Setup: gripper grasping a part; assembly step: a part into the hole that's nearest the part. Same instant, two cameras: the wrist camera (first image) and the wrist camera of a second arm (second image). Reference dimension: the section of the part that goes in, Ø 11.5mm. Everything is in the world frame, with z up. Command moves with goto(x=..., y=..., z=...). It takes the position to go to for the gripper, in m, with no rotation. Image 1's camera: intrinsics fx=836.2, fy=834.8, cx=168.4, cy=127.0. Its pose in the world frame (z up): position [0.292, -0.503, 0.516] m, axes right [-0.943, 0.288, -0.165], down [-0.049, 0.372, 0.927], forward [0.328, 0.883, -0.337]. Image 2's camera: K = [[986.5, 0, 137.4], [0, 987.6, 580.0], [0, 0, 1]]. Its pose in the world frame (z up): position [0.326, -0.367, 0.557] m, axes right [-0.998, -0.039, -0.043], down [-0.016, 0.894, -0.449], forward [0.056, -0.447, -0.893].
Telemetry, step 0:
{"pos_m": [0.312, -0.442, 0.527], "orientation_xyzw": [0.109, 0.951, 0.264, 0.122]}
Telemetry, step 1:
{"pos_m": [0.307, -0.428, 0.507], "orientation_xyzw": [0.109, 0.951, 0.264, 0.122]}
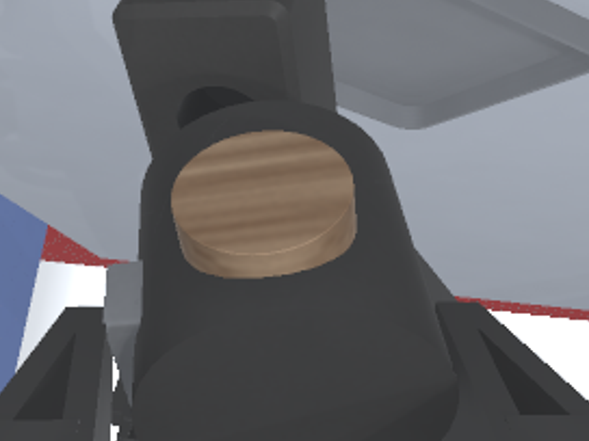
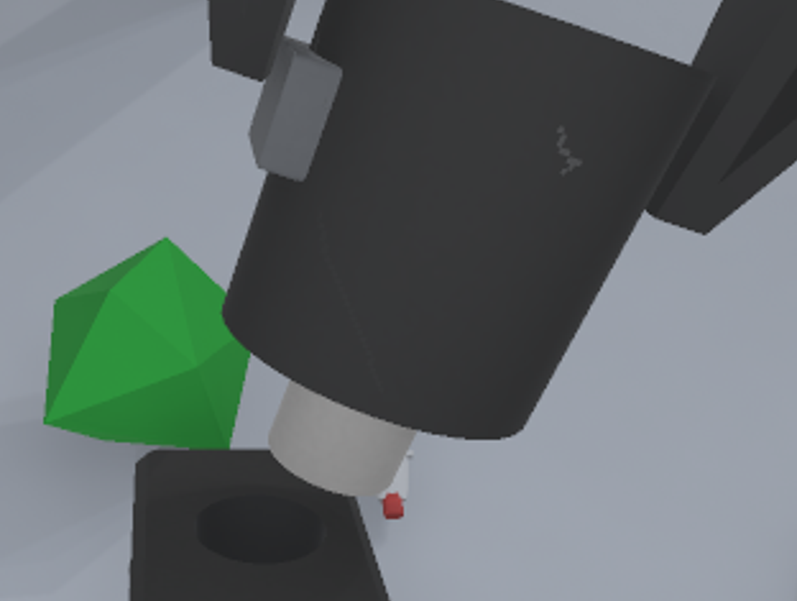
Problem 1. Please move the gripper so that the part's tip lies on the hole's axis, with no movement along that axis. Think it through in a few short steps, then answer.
Now at [0.307, -0.428, 0.507]
Move by [0.006, 0.002, 0.001]
x: 0.307 + 0.006 = 0.313
y: -0.428 + 0.002 = -0.426
z: 0.507 + 0.001 = 0.508
=> goto(x=0.313, y=-0.426, z=0.508)
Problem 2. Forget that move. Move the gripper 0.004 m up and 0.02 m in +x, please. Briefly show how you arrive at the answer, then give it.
Now at [0.307, -0.428, 0.507]
Move by [0.020, 0.000, 0.004]
x: 0.307 + 0.020 = 0.327
y: -0.428 + 0.000 = -0.428
z: 0.507 + 0.004 = 0.511
=> goto(x=0.327, y=-0.428, z=0.511)
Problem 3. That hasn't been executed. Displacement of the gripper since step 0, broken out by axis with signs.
[-0.005, 0.014, -0.020]
